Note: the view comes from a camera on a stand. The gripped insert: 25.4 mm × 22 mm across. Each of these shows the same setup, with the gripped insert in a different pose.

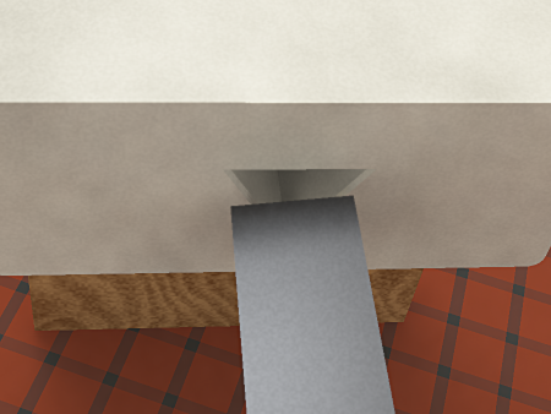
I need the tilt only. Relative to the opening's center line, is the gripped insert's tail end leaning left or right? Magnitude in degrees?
0°
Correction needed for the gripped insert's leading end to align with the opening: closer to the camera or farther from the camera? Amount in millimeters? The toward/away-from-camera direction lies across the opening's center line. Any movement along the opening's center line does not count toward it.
Closer, 1.8 mm
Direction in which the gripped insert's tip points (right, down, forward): [-0.07, -0.70, 0.71]

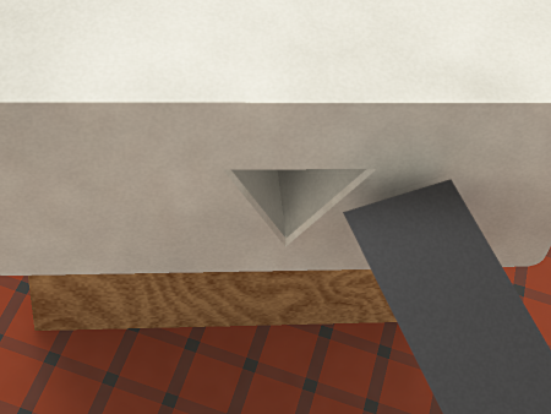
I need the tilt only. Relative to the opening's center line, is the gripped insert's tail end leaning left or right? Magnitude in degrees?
Right, 15°
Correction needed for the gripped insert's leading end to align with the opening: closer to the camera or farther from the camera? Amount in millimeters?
Closer, 4.9 mm
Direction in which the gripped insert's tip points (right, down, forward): [-0.36, -0.75, 0.55]

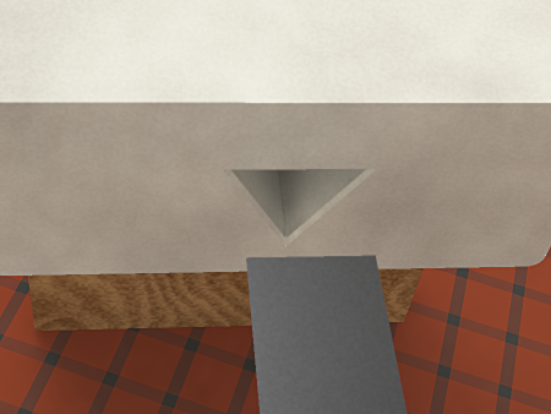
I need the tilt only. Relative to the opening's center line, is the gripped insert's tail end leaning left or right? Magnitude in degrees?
0°
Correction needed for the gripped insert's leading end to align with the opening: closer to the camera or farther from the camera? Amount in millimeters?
0.0 mm
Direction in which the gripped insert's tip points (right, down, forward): [-0.07, -0.70, 0.71]

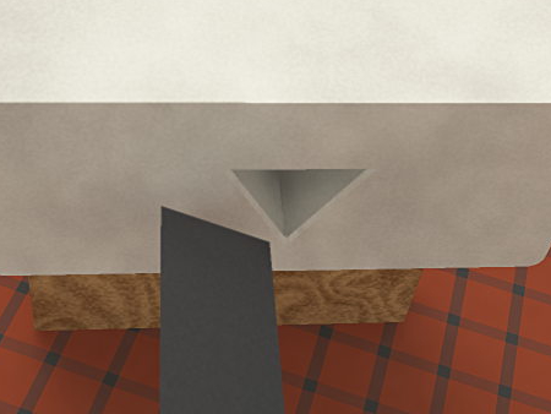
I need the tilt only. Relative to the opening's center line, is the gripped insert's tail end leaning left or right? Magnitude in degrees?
Left, 1°
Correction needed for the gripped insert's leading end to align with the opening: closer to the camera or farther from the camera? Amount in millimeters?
Farther, 3.1 mm
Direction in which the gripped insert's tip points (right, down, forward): [-0.05, -0.70, 0.71]

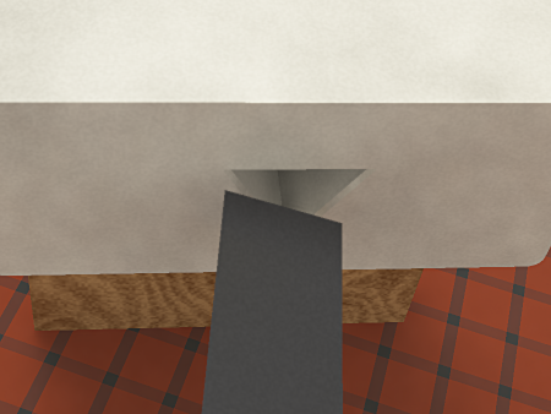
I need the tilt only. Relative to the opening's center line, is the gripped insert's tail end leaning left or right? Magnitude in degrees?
Left, 8°
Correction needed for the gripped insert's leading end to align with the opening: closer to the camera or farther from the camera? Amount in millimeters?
Farther, 1.3 mm
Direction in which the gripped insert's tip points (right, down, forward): [0.07, -0.69, 0.72]

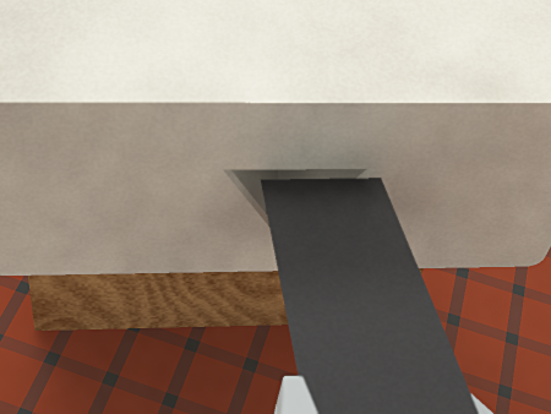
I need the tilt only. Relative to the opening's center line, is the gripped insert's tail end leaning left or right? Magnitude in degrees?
Right, 4°
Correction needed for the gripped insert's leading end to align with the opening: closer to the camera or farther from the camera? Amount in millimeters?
Closer, 1.3 mm
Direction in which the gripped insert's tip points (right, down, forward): [-0.08, -0.38, 0.92]
